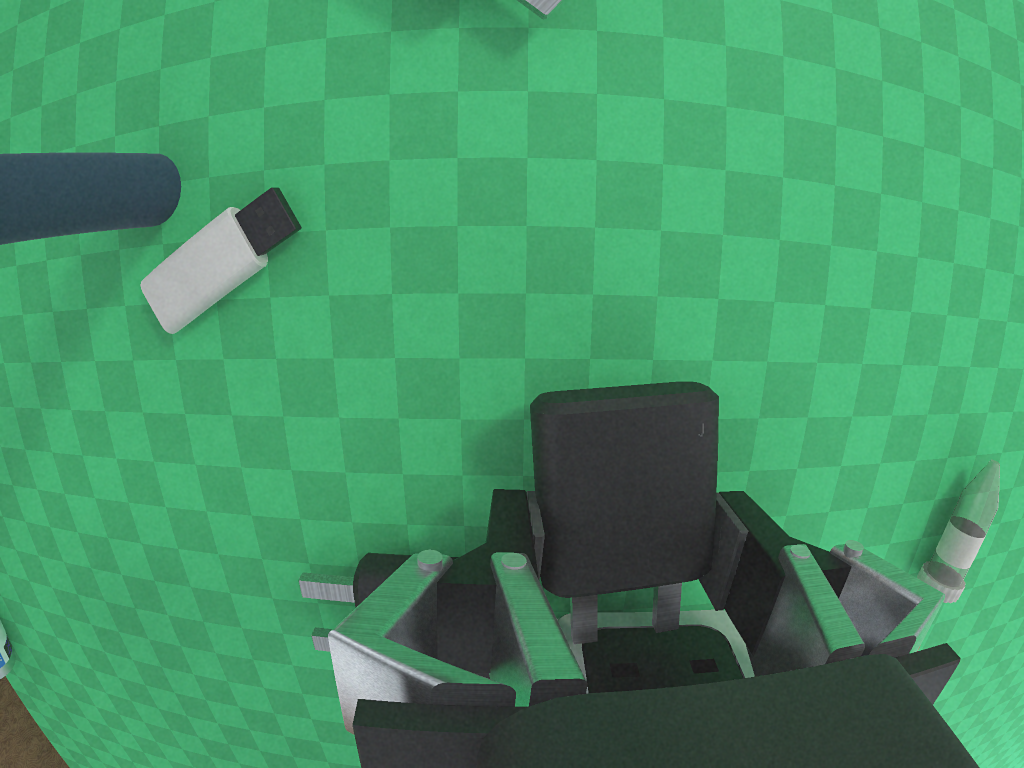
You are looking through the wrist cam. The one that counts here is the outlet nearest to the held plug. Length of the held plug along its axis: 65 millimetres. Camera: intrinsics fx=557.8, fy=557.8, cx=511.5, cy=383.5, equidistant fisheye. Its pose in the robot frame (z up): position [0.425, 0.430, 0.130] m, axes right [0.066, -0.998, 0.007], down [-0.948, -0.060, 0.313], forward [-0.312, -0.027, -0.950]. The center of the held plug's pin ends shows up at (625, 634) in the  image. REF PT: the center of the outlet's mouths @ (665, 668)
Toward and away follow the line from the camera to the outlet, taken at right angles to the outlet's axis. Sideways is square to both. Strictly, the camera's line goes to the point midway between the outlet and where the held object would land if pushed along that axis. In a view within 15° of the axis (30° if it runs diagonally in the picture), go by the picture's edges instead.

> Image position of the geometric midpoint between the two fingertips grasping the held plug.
(619, 532)
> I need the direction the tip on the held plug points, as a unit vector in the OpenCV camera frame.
[0.07, 0.98, 0.17]
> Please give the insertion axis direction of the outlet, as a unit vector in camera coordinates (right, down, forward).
[-0.07, 0.95, 0.31]
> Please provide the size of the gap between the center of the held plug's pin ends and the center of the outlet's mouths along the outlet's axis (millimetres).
5.5 mm
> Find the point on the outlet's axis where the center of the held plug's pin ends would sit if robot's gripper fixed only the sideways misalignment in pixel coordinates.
(670, 654)
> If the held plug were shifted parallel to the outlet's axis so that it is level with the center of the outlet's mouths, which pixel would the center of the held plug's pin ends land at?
(621, 648)
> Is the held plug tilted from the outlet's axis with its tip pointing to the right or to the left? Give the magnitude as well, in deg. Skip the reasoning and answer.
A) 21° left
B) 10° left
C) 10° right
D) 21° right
C
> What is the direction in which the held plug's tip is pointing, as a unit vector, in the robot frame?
[-0.98, -0.13, 0.15]
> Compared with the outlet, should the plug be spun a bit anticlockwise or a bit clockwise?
clockwise
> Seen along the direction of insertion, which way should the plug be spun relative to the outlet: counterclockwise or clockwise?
It should be spun clockwise.
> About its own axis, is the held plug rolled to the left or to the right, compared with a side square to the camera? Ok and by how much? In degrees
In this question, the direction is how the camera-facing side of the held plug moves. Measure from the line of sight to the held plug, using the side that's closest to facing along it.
Right, 14°
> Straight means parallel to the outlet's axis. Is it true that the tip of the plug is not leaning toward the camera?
No
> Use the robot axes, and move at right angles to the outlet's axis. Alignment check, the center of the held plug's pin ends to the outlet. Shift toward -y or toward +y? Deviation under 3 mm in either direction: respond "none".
-y
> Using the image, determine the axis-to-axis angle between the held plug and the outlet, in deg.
11°
